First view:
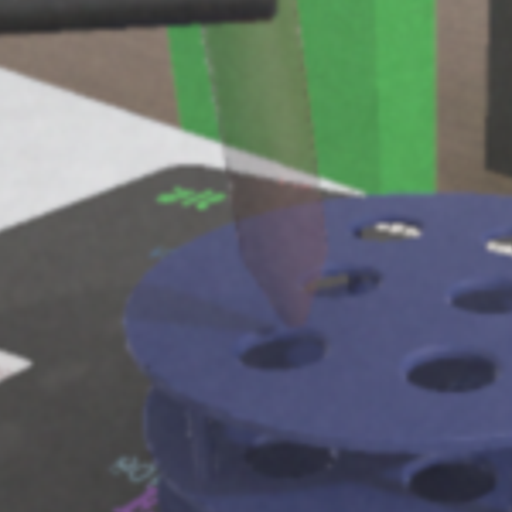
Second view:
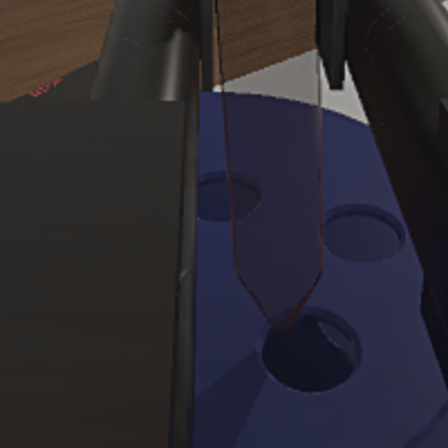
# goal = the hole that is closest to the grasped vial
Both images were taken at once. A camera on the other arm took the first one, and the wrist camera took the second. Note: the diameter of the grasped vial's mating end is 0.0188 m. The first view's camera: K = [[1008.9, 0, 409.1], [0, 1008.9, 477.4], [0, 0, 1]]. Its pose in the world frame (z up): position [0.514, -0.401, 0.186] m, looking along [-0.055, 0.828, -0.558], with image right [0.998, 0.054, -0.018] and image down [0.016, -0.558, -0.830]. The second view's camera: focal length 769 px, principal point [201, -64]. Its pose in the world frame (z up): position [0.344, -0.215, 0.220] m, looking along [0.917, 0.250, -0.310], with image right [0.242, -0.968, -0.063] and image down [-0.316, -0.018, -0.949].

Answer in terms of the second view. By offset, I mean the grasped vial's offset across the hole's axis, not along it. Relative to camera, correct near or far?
Near
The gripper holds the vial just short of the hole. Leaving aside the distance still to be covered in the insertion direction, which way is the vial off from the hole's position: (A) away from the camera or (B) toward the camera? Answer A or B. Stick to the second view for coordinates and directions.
A
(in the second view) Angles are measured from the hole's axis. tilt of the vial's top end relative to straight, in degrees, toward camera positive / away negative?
+3.2°
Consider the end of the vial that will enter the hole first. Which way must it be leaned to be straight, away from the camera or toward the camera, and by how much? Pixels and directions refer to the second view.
Toward the camera, 3.2°
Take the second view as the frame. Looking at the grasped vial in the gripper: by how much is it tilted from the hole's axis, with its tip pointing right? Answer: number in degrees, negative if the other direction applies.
0.3
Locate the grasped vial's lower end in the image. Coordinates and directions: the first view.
[295, 323]
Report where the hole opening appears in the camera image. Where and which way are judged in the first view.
[281, 347]
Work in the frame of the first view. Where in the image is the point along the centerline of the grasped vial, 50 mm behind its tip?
[261, 95]
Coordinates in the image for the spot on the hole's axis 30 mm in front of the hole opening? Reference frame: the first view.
[268, 217]
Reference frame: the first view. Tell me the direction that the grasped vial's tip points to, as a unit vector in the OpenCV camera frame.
[0.07, 0.83, 0.56]
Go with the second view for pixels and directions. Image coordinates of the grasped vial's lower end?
[281, 322]
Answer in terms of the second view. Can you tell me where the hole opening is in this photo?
[308, 346]
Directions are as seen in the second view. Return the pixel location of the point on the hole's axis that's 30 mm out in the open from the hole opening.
[305, 230]
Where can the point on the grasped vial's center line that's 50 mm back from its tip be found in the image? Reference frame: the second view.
[272, 130]
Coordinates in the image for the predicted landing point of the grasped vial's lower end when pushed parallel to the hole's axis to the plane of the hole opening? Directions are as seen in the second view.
[282, 333]
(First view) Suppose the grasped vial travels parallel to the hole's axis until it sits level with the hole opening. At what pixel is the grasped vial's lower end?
[296, 335]
